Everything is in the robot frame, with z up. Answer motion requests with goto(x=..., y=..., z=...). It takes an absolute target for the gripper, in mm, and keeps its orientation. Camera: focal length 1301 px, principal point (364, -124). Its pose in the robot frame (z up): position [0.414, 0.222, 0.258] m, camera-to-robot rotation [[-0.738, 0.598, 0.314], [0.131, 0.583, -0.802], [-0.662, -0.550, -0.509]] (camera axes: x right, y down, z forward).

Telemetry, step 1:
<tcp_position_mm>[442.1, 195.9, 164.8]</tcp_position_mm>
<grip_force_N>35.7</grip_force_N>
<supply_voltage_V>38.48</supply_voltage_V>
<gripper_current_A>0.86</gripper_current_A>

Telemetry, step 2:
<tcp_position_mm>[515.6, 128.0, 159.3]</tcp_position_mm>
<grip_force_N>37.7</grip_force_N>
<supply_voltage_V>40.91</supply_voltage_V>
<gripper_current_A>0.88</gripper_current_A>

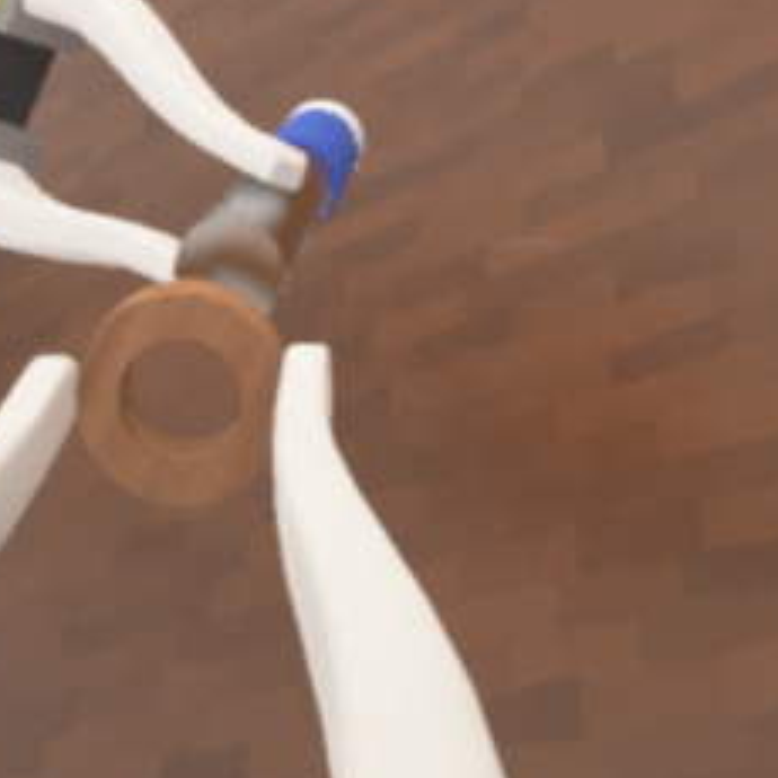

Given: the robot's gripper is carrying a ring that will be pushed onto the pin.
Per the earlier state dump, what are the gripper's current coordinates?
[515.6, 128.0, 159.3]
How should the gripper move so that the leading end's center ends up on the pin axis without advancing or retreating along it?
goto(x=506.6, y=121.9, z=163.3)
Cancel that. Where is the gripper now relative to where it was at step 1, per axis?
[73.5, -67.9, -5.5]
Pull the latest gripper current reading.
0.88 A
